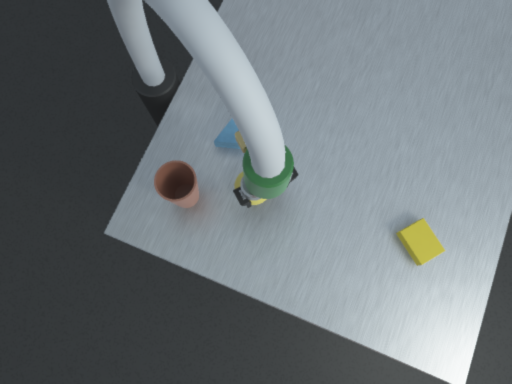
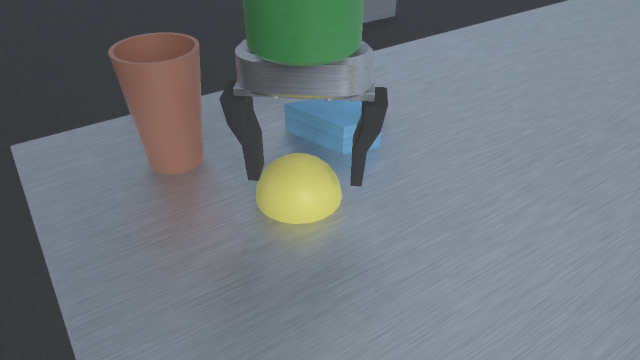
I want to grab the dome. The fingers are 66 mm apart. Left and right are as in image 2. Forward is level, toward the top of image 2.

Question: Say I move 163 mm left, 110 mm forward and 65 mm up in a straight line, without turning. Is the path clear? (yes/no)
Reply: no
